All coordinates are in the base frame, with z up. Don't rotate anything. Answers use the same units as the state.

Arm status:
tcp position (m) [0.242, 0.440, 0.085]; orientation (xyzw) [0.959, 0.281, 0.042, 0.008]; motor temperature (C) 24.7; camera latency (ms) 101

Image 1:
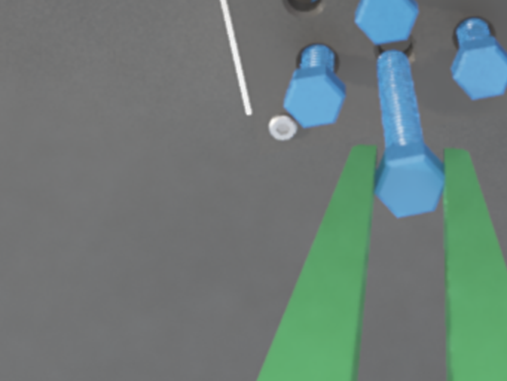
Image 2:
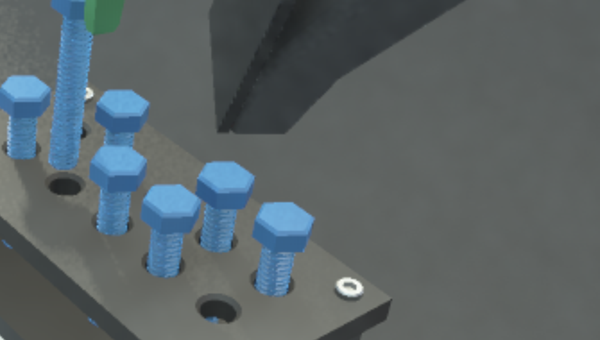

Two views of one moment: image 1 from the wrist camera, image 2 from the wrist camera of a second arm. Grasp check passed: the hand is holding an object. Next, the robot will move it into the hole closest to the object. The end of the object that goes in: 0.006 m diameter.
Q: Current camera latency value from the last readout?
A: 101 ms
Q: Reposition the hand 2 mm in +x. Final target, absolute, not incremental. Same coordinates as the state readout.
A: [0.244, 0.440, 0.085]
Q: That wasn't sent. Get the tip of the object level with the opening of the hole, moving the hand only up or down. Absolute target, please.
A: [0.242, 0.440, 0.080]
